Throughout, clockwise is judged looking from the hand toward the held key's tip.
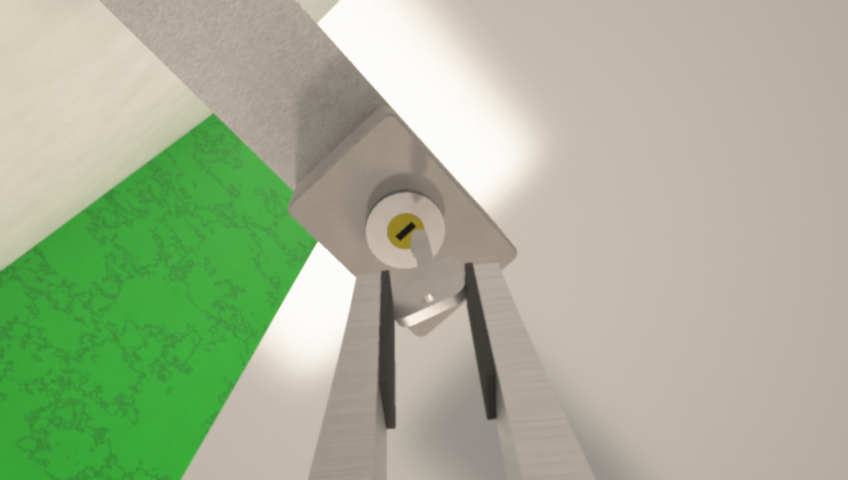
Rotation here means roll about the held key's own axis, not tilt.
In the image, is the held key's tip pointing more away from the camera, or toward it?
away
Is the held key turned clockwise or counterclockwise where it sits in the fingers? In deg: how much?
20.3° counterclockwise
